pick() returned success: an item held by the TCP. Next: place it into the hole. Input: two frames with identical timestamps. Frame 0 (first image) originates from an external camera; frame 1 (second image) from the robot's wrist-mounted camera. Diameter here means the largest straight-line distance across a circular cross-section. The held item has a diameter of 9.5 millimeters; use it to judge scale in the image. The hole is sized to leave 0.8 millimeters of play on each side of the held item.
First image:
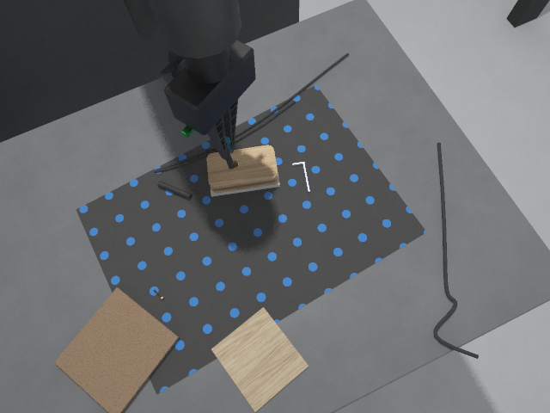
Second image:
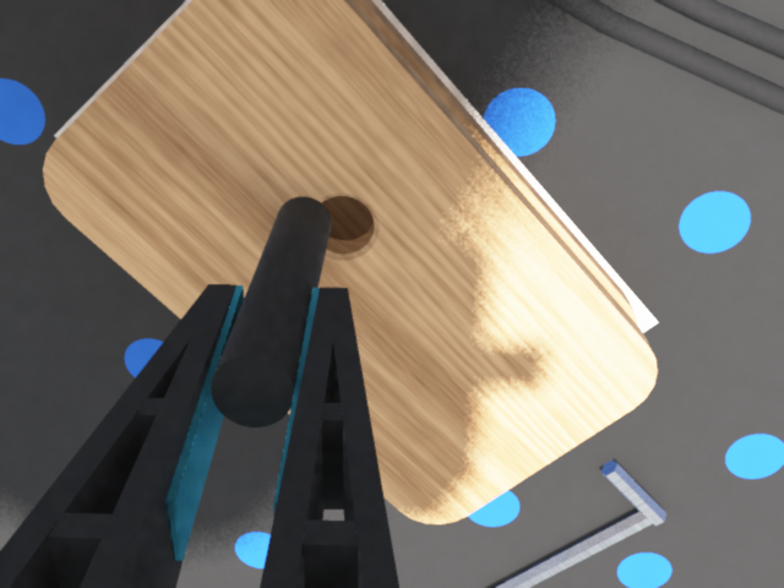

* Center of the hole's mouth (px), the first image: x=234, y=164
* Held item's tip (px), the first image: x=231, y=166
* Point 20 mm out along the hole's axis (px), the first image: x=232, y=157
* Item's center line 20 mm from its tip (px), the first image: x=228, y=159
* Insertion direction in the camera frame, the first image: [0.06, 0.42, 0.91]
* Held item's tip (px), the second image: x=304, y=222
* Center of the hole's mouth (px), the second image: x=342, y=227
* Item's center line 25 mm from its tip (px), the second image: x=286, y=280
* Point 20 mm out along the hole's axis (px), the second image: x=334, y=280
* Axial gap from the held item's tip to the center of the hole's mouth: 0.5 mm
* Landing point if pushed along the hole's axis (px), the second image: x=304, y=221
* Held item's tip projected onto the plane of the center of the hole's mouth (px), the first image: x=231, y=166

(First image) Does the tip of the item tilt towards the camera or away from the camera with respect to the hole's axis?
Towards

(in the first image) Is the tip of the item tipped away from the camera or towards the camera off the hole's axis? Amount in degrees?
3° towards

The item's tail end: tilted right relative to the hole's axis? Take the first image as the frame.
No

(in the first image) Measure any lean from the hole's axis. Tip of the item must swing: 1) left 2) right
1

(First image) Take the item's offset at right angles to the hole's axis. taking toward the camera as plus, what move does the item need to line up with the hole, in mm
-3.5 mm
